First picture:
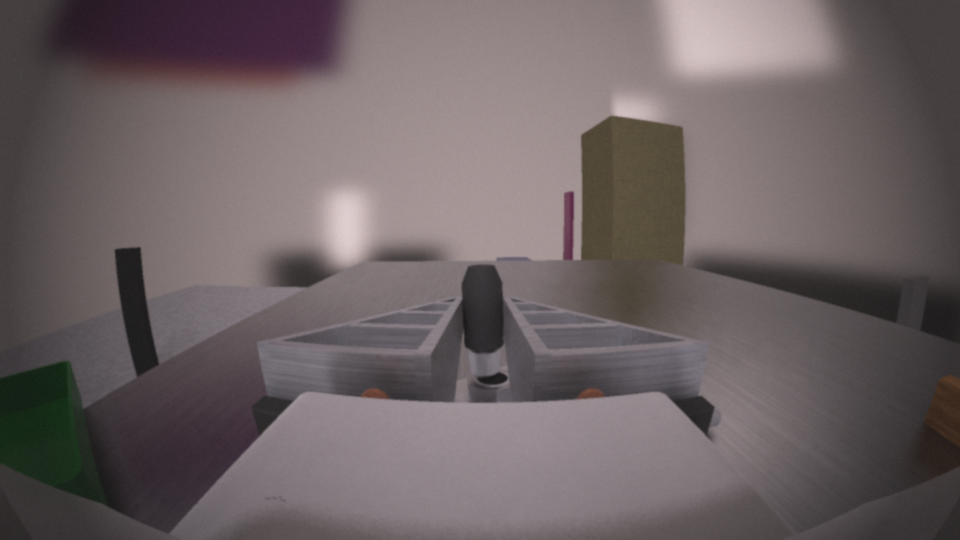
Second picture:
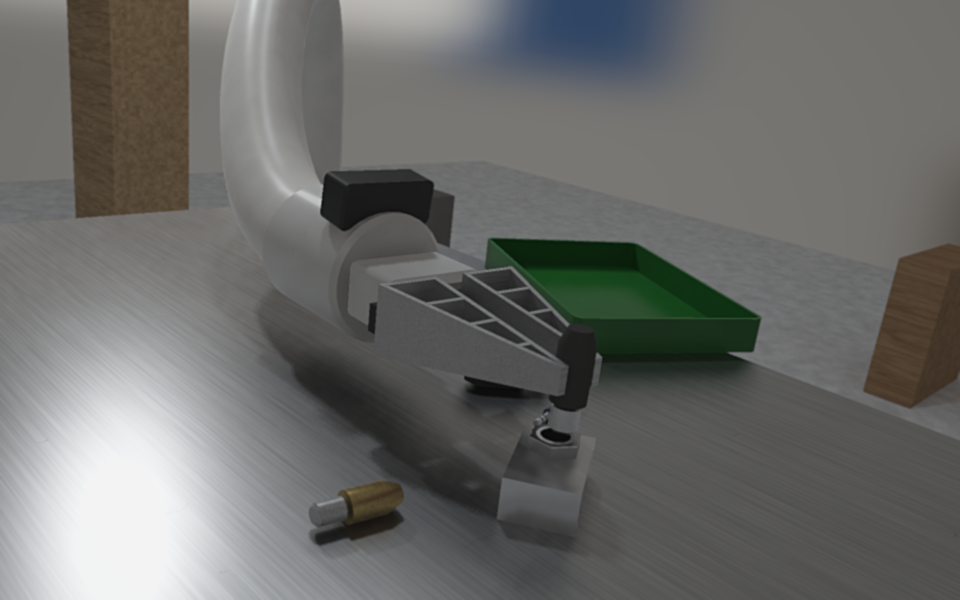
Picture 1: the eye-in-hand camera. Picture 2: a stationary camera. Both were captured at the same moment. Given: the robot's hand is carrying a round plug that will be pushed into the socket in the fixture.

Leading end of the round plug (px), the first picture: (485, 373)
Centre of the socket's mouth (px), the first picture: (492, 378)
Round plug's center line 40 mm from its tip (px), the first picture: (482, 284)
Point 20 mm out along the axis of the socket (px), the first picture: (492, 335)
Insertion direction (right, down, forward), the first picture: [0.00, 0.99, 0.13]
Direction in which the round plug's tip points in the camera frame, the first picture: [0.03, 0.99, 0.12]
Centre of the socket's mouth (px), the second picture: (555, 435)
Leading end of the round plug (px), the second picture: (562, 430)
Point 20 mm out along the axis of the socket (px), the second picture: (561, 393)
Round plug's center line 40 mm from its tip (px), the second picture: (577, 345)
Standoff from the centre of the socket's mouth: 2.0 mm
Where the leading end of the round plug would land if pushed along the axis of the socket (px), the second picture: (561, 434)
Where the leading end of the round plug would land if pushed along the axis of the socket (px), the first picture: (485, 377)

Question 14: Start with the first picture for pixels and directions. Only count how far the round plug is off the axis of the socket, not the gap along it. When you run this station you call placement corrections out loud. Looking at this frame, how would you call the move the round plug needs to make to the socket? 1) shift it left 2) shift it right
2

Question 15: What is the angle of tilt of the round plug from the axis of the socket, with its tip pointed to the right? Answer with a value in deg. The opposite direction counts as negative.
+2

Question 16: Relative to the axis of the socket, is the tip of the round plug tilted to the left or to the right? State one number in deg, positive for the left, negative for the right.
-2

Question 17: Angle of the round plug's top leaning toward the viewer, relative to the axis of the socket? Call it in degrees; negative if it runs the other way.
0

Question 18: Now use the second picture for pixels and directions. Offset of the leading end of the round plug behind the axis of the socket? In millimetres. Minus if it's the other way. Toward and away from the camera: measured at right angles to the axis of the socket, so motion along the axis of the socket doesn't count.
+2.1

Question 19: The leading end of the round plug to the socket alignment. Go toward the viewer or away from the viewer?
Toward
